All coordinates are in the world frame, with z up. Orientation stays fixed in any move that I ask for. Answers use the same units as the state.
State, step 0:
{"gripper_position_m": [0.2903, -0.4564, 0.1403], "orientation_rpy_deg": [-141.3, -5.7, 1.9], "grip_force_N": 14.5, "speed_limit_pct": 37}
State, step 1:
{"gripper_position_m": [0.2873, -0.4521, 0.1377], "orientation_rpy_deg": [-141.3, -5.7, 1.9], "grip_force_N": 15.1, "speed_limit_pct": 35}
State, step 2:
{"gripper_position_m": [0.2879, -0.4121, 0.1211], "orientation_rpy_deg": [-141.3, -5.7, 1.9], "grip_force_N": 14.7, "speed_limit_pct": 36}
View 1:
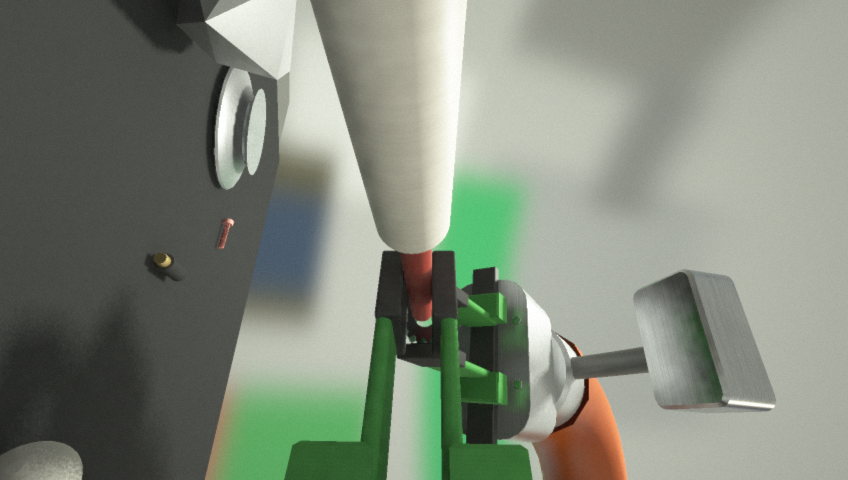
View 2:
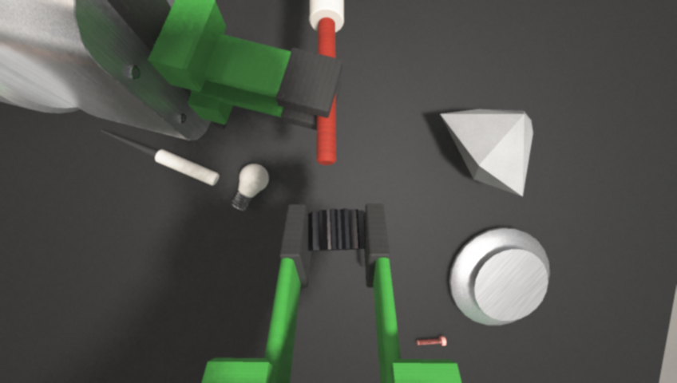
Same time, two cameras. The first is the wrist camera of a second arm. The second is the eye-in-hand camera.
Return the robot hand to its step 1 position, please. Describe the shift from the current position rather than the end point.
[-0.0006, -0.0400, 0.0166]
